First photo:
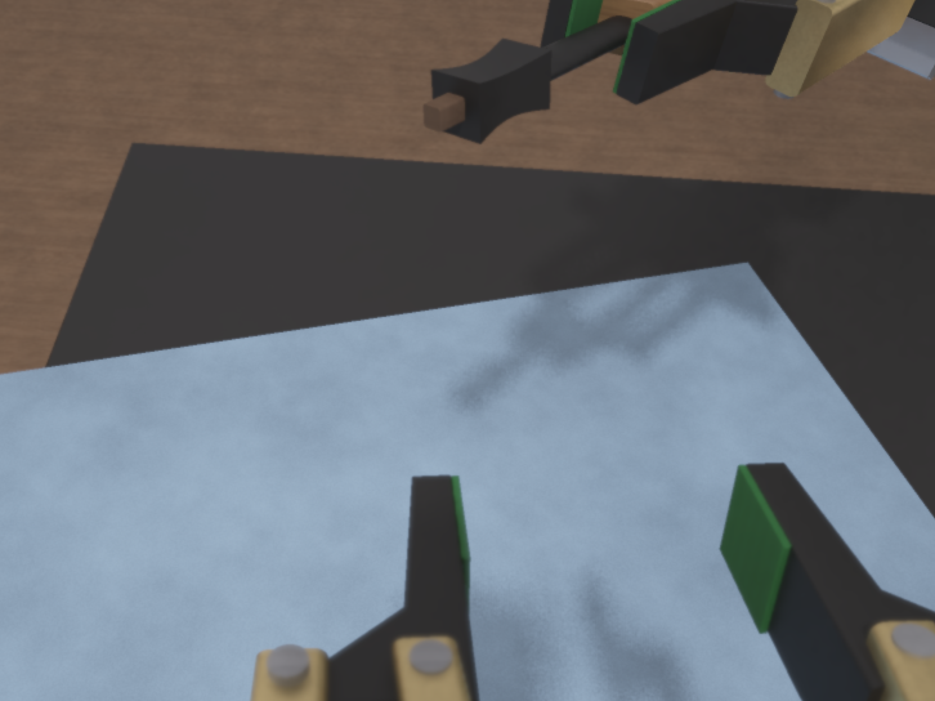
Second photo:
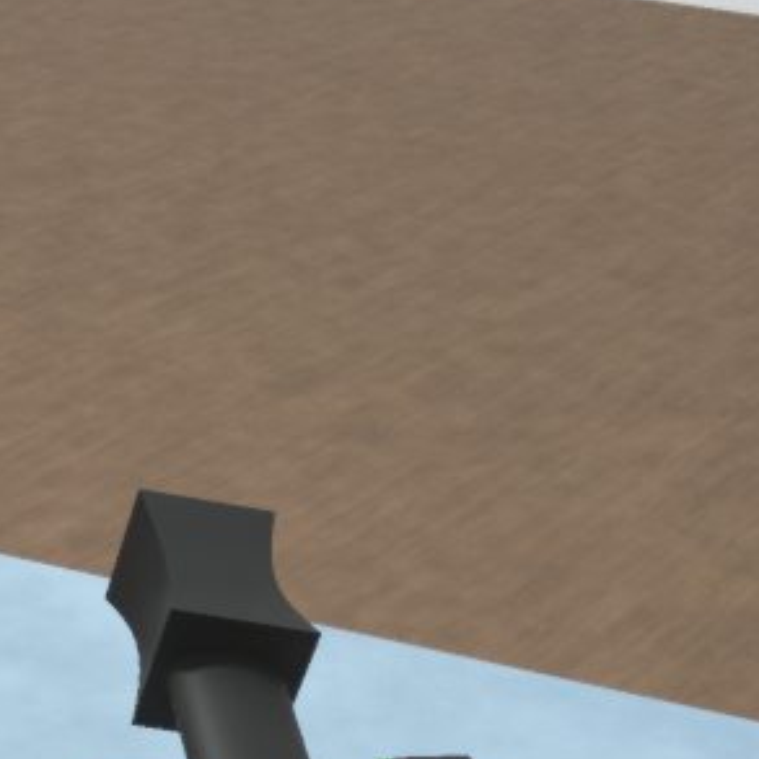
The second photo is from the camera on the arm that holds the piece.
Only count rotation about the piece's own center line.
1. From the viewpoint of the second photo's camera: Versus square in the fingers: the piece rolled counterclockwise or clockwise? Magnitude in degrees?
clockwise, 13°
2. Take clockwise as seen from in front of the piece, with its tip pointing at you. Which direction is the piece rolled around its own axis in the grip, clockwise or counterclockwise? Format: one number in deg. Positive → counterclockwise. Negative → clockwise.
13
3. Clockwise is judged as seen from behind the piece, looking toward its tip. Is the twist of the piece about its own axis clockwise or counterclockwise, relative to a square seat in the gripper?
clockwise
